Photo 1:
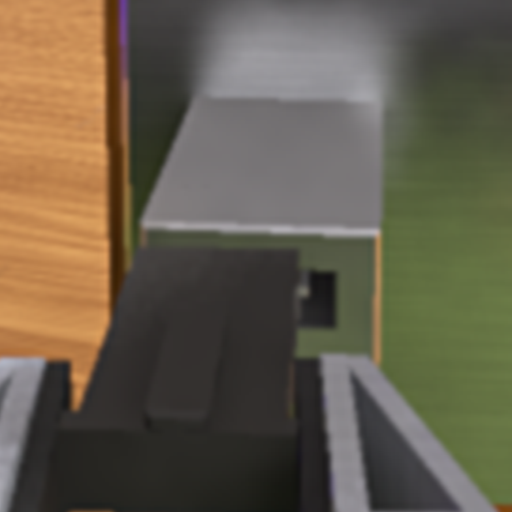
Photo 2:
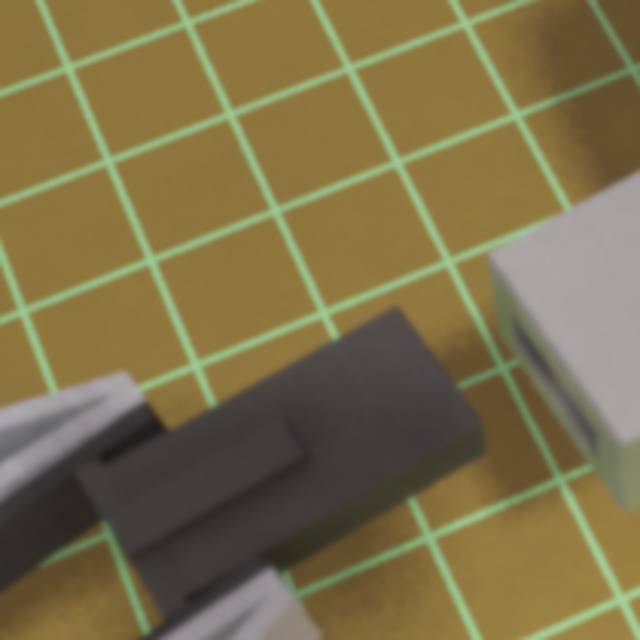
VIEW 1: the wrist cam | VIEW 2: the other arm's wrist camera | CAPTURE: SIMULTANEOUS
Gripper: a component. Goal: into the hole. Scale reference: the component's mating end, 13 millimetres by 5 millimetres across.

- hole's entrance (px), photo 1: (259, 297)
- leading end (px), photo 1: (218, 275)
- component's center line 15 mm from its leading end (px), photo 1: (199, 367)
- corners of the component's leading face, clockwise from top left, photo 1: (137, 244), (299, 247), (299, 307), (138, 303)
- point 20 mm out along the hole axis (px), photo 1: (234, 426)
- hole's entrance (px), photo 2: (555, 386)
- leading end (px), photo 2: (443, 377)
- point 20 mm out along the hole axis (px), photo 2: (343, 504)
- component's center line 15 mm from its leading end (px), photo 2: (278, 472)
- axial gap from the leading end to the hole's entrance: 8.5 mm
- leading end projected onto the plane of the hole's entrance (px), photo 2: (534, 327)
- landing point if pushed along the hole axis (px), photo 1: (230, 231)
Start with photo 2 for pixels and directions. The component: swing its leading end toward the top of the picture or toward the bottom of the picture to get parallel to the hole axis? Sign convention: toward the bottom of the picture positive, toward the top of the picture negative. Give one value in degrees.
1
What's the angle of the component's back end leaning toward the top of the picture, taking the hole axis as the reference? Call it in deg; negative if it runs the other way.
-1
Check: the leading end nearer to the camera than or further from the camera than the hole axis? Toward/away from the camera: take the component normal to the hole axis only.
nearer
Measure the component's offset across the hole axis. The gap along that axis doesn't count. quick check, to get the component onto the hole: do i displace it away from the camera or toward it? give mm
away from the camera, 4.2 mm
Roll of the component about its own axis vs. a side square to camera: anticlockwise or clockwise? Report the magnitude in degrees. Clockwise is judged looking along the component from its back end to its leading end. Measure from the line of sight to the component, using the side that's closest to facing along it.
anticlockwise, 28°
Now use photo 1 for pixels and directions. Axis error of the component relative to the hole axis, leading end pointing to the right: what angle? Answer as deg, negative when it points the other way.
-1
